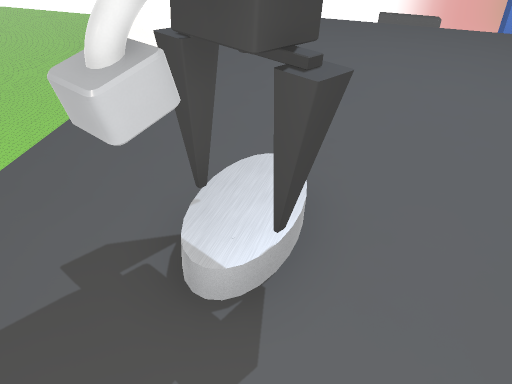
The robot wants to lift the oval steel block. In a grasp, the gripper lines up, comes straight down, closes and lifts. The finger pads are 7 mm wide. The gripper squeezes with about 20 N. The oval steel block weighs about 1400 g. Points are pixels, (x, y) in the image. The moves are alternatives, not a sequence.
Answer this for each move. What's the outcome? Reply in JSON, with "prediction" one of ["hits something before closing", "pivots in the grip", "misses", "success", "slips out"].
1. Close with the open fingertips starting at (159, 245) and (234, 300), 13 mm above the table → {"prediction": "slips out"}
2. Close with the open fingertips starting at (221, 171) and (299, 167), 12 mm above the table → {"prediction": "slips out"}
